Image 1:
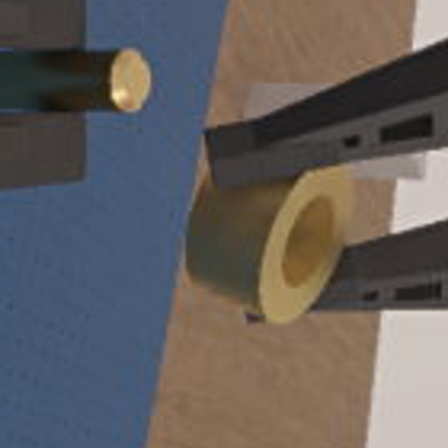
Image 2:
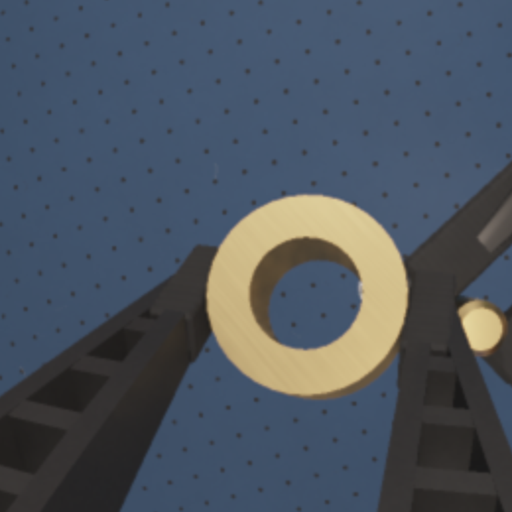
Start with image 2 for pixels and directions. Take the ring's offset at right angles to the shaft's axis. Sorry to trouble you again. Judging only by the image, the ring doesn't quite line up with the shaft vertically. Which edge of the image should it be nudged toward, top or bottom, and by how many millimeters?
Bottom, 4 mm

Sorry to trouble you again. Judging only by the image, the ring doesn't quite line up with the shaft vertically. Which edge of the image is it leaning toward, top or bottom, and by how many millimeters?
Top, 4 mm

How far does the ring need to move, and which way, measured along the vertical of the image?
4 mm toward the bottom

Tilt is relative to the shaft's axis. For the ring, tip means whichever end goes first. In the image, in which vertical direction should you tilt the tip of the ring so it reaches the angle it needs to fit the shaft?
Up

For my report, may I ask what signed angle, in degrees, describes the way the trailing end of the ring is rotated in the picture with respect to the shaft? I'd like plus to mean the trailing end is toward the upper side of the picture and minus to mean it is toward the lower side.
+14°

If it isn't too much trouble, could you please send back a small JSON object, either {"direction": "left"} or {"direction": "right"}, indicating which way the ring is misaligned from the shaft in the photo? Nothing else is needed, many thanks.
{"direction": "left"}

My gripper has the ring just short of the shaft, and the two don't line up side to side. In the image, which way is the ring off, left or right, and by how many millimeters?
Left, 25 mm

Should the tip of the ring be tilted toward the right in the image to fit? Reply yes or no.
no

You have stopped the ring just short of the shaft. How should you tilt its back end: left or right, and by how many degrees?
Right, 9°
